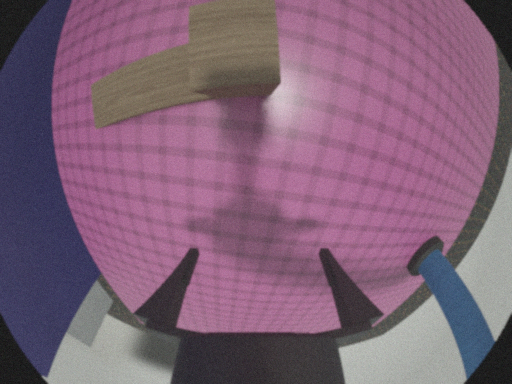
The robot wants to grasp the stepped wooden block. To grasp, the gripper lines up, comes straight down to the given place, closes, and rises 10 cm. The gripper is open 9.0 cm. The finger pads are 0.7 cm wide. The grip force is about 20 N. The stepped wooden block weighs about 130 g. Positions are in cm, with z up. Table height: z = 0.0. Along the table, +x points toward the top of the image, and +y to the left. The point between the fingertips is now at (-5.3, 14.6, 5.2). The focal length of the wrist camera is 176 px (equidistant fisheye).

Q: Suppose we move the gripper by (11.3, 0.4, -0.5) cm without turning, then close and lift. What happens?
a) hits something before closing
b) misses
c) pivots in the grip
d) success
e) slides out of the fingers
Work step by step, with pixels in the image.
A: Open fingertips: (171, 85) and (336, 82)
Their height above the table: 4.7 cm
Way in: clear.
The fingers overlap it by 1.7 cm from their tips.
Width at the pads: 3.8 cm
Once gripped, the pads press on it head-on.
Weight: about 130 g
Center of mass: (186, 69), 4.0 cm horizontally from the middle of where it's gripped
The pads can hold that.
Answer: d
